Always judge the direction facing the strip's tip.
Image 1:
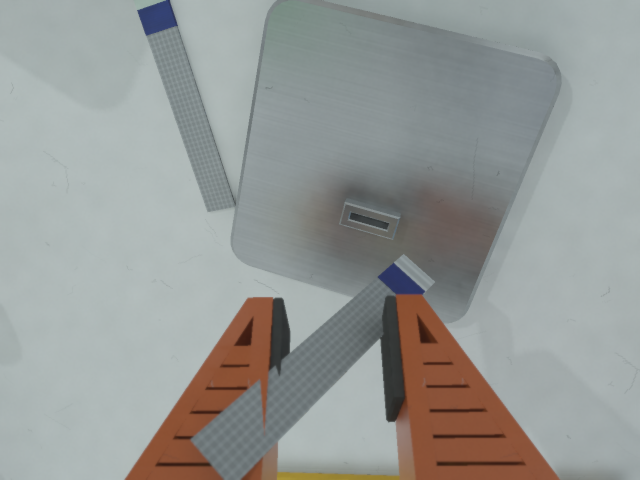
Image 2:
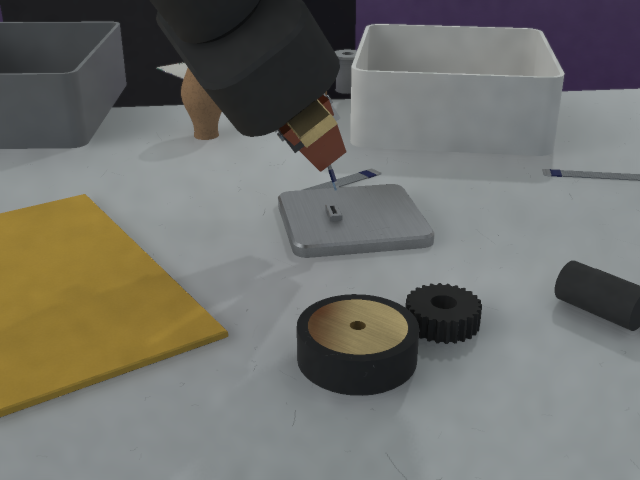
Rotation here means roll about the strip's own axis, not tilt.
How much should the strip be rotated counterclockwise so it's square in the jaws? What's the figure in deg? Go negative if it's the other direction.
-27
